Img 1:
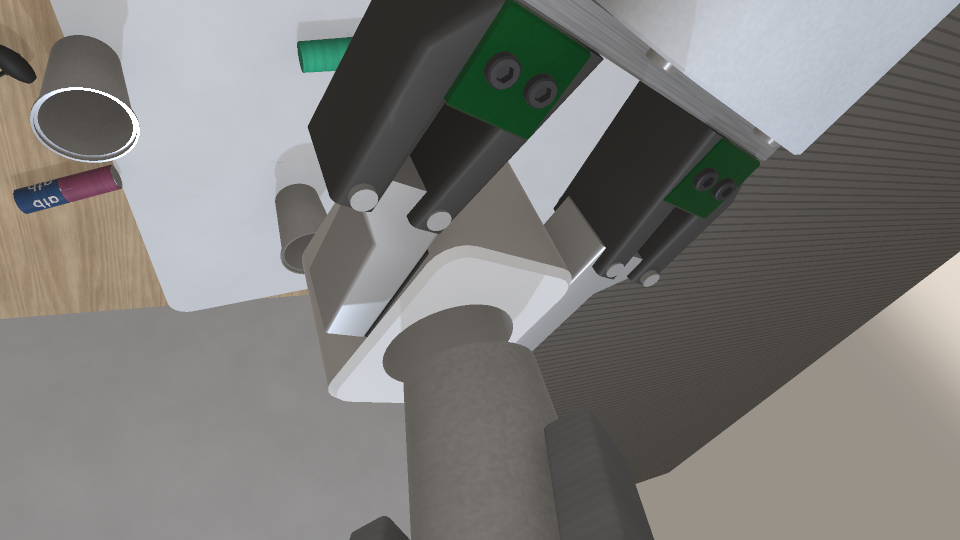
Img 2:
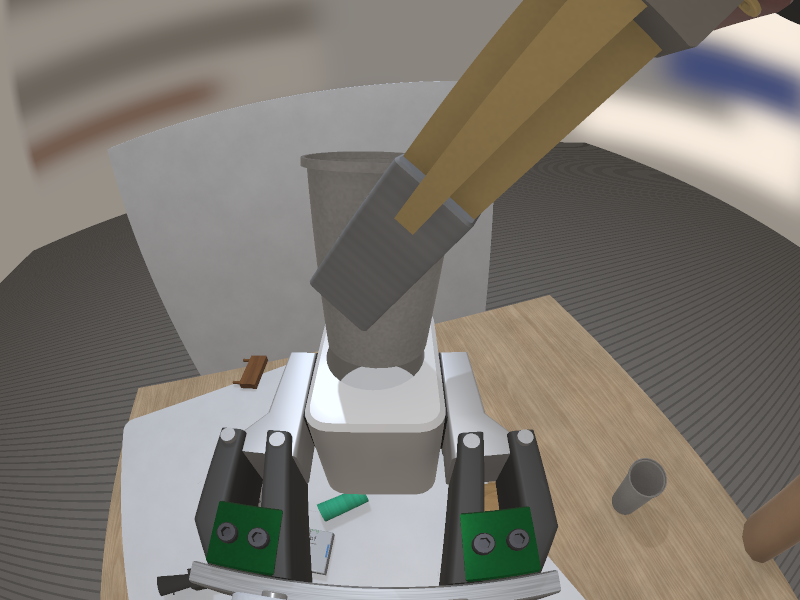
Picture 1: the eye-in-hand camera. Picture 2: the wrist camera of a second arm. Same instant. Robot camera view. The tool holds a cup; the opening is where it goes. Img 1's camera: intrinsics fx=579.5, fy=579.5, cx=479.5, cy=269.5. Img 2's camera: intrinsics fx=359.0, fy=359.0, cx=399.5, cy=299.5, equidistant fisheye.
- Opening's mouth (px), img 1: (449, 347)
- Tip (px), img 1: (470, 373)
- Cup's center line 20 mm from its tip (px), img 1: (488, 464)
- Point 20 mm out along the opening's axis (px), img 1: (477, 423)
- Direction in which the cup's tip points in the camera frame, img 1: [-0.20, -0.82, 0.54]
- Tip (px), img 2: (377, 338)
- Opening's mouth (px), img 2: (375, 353)
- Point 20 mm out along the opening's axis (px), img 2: (372, 302)
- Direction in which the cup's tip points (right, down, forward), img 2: [-0.05, 0.89, 0.45]
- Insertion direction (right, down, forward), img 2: [0.00, 0.82, 0.57]
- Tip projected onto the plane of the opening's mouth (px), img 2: (378, 362)
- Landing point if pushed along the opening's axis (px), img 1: (455, 335)
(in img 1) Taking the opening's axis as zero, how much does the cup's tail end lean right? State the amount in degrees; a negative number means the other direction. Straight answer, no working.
-8
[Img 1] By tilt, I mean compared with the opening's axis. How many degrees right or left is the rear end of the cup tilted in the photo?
8° left.
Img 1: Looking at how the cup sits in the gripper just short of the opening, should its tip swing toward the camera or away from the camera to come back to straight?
Its tip should swing 3° away from the camera.
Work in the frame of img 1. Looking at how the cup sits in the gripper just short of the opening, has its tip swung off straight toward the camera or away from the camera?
Its tip has swung 3° toward the camera.
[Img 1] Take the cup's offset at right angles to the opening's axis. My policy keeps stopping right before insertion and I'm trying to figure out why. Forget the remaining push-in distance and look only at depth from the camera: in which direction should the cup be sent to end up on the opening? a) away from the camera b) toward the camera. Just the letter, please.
a
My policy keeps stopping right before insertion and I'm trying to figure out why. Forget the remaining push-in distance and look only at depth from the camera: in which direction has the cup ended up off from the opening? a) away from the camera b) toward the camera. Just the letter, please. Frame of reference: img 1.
b
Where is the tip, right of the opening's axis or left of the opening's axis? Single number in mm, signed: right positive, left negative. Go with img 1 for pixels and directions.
+2
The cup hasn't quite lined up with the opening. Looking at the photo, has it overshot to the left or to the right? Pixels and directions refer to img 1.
It has overshot to the right.
